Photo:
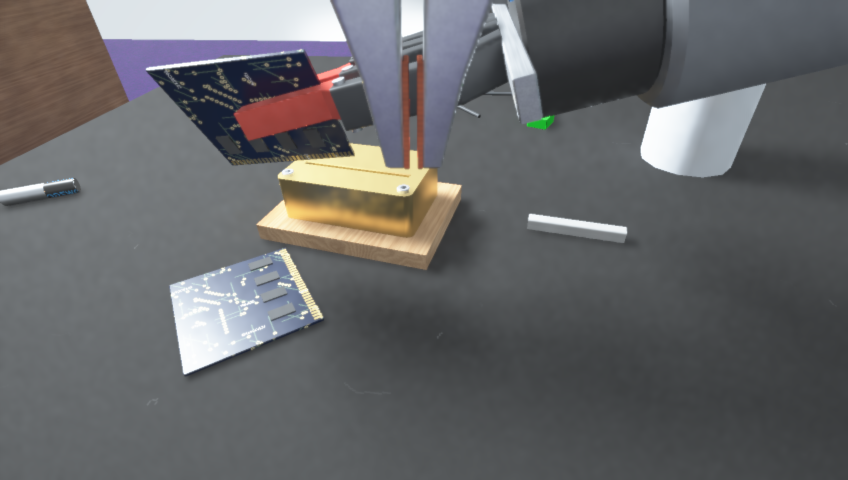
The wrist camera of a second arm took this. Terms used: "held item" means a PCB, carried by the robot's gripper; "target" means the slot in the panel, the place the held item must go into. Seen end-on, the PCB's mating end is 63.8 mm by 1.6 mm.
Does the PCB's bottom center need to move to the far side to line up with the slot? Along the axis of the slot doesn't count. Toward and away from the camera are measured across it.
yes

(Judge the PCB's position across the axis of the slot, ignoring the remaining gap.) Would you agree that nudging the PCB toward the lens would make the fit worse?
Yes

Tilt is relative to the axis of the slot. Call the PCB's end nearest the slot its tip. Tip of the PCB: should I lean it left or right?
Left.

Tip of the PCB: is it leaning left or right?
Right.

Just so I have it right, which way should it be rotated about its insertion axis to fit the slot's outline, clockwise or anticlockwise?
Clockwise

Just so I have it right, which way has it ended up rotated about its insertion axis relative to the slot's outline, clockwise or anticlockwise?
Anticlockwise

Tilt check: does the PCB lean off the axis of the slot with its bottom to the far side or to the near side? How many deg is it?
far side, 24.1 degrees

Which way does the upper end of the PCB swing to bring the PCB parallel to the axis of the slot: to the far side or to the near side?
far side
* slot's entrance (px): [356, 168]
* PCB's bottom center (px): [292, 160]
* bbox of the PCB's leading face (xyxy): [234, 154, 353, 165]
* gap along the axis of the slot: 21.4 mm
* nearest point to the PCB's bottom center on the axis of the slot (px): [351, 133]
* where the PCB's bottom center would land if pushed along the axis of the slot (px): [300, 197]
